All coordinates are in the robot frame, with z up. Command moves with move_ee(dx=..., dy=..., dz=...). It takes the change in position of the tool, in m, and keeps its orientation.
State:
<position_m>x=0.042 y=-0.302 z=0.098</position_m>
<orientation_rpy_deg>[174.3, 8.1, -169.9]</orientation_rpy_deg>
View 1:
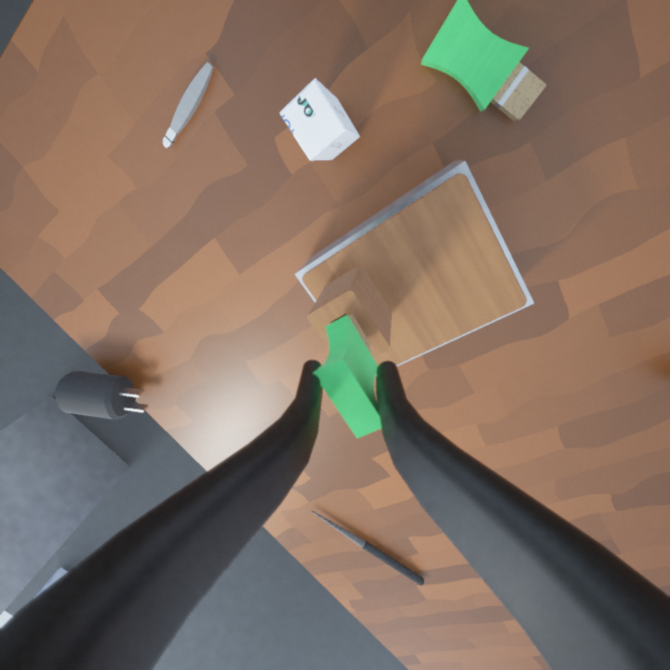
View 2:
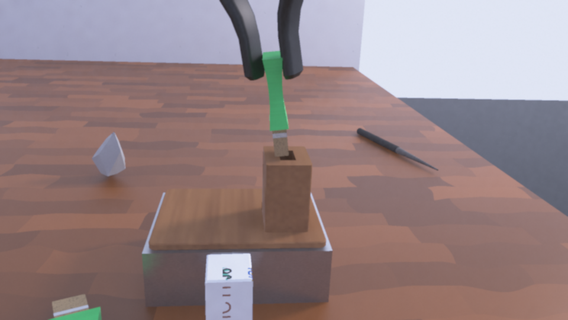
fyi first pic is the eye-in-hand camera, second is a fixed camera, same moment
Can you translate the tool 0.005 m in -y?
move_ee(dx=0.000, dy=-0.005, dz=0.000)
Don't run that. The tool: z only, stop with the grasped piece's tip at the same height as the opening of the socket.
move_ee(dx=0.000, dy=0.000, dz=-0.002)
